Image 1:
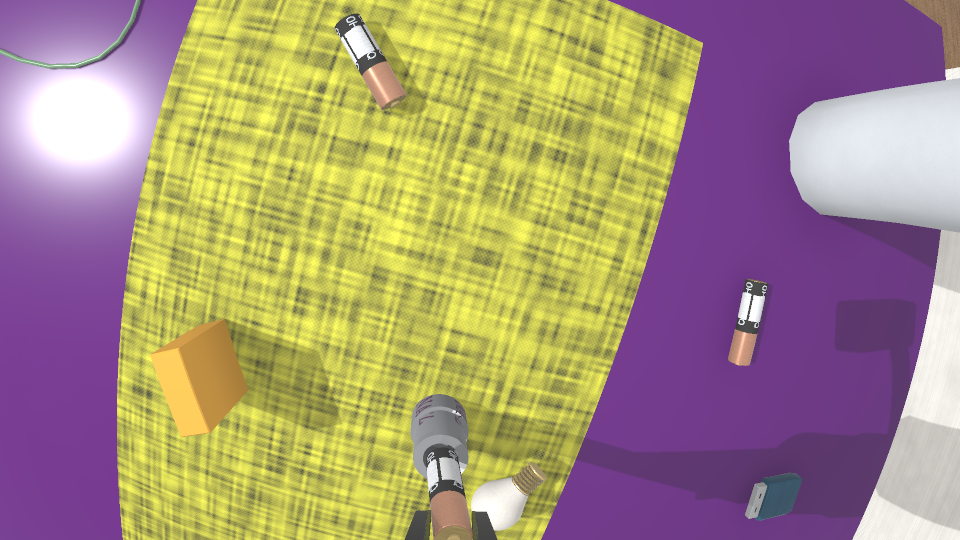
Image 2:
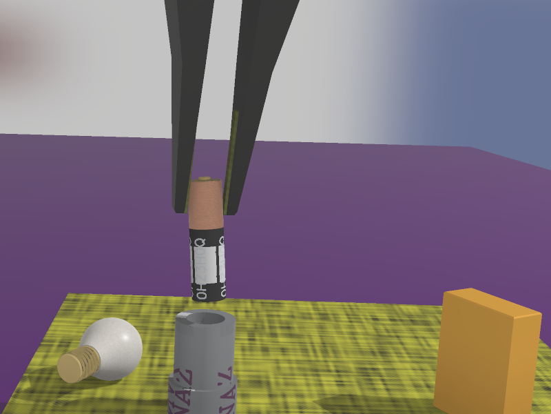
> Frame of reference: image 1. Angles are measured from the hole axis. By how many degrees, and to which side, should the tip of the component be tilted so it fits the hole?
3° to the right
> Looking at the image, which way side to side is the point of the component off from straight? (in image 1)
Left
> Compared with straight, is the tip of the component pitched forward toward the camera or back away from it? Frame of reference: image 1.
The tip is pitched forward toward the camera.
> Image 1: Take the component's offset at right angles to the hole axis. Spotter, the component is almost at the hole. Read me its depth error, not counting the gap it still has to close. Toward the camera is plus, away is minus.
+5 mm
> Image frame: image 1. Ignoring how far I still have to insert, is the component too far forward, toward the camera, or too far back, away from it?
It's too far forward.
